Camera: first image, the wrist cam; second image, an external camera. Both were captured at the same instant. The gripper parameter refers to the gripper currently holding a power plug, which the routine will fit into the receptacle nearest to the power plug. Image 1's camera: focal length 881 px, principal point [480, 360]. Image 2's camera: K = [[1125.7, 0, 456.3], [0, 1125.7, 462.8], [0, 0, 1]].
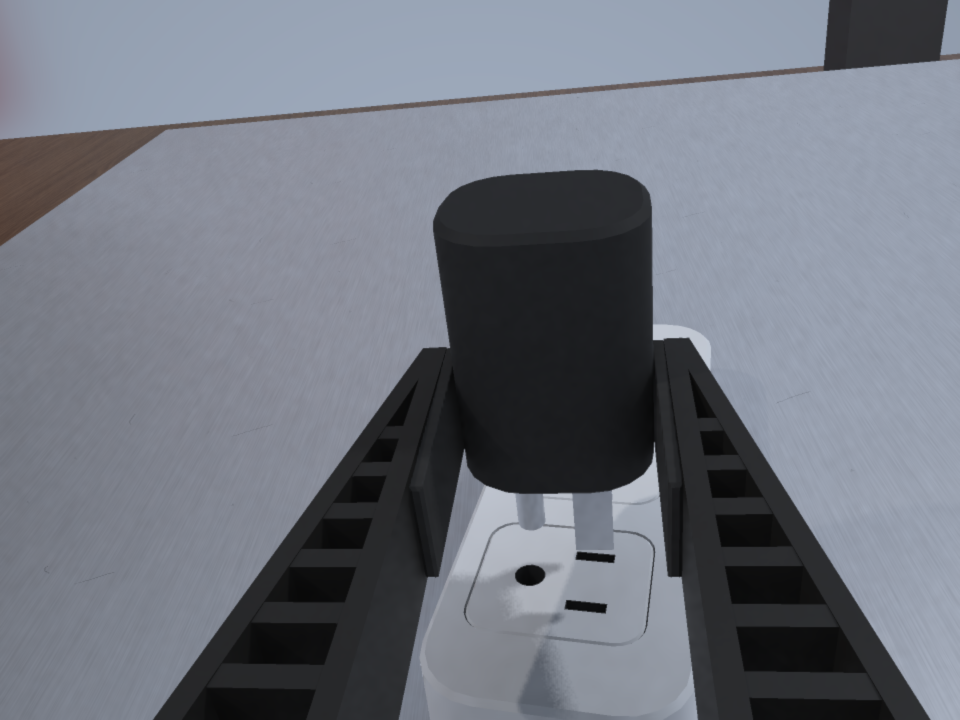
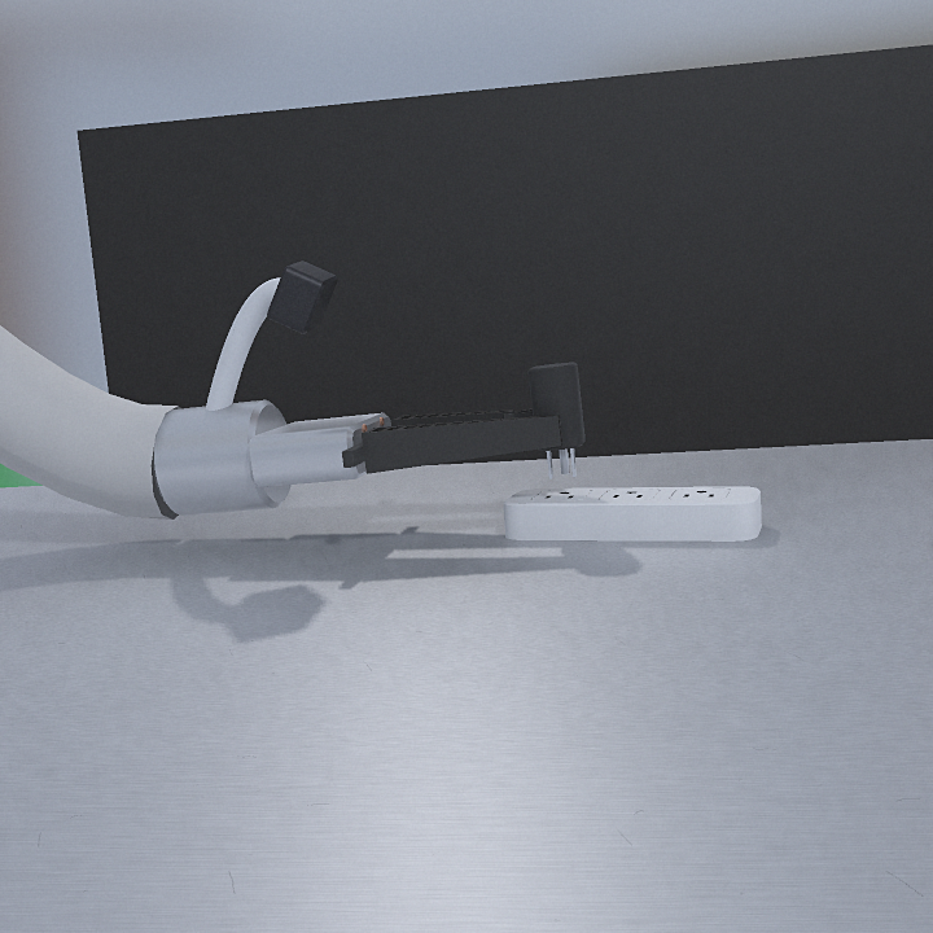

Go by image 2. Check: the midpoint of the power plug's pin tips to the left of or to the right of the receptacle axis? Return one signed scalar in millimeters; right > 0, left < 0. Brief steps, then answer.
Tip at [564, 475], receptacle at [561, 495]
Gap along the axis ≈ 10.7 mm
Pushed straight in, it lands at [565, 495]
Its miss has a component of 3.8 px right
Scale that way ≈ 1.85 px/mm
Offset = 3.8 / 1.85 = 2.1 mm
So: 2.1

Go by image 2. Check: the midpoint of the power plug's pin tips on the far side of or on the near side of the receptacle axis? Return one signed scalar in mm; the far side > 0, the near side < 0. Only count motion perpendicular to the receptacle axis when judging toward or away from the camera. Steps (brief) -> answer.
Image 2: tip at [564, 475], receptacle at [561, 495]
Image 1: tip at [565, 523], receptacle at [562, 578]
Let g be the gap along the axis, d the offset away from image 2's camera, and s the offset to the right in image 2
s ≈ 2.1 mm
In image 2 it looks 10.3 mm out along the axis: 0.98 g + 0.18 d = 10.3
In image 1 it looks 1.2 mm across the axis (right is positive): -1.0 d - 0.05 s = 1.2
Solving: g = 10.7 mm, d = -1.3 mm
So: -1.3

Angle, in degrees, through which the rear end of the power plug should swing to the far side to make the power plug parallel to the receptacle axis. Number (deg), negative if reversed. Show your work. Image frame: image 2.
If it were straight, the power plug would be seen about 80° from end-on
It's seen about 81° from end-on
Its rear end leans 81 - 80 = 1° to the far side, so its tip points to the near side
So: -1

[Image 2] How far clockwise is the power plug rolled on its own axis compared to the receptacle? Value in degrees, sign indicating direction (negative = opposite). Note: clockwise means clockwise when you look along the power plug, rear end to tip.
-8

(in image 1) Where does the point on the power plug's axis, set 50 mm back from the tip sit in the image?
[545, 264]

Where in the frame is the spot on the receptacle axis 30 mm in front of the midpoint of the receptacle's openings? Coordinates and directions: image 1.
[552, 438]

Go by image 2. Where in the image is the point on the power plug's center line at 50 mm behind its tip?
[554, 384]

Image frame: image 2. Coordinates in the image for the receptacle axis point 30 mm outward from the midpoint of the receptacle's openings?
[558, 440]

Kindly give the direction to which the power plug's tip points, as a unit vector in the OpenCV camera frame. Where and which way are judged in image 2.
[0.12, 0.98, 0.13]

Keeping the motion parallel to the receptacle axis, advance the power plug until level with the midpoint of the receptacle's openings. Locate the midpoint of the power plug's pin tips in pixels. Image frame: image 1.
[568, 569]

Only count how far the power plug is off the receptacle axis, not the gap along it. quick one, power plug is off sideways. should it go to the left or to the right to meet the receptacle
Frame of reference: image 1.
to the left

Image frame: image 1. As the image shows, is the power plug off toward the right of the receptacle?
Yes

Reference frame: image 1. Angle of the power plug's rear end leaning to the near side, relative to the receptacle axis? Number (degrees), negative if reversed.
3

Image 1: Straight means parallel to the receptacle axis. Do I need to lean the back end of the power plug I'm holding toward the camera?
No.
